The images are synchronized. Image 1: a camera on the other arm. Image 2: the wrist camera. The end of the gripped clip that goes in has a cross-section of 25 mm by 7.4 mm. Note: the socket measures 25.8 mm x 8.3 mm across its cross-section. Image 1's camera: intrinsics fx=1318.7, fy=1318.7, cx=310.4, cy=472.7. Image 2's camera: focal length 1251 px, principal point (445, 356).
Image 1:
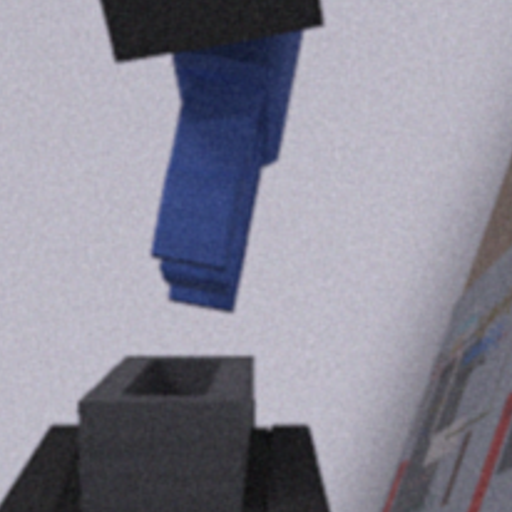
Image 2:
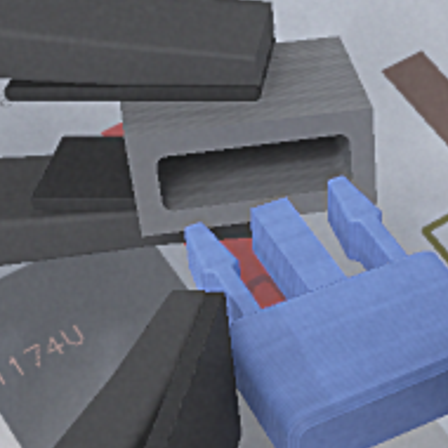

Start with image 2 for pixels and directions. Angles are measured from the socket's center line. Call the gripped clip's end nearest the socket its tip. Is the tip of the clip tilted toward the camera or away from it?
toward
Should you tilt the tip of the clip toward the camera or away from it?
away
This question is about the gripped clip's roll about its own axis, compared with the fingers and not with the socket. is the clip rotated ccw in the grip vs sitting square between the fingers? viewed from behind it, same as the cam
no
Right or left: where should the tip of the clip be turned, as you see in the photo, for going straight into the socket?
right
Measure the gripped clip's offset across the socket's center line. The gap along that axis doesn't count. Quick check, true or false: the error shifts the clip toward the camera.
False
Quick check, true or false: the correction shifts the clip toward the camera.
True
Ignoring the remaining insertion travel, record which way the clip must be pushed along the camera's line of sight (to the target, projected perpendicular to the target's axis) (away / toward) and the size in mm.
Toward, 2.1 mm
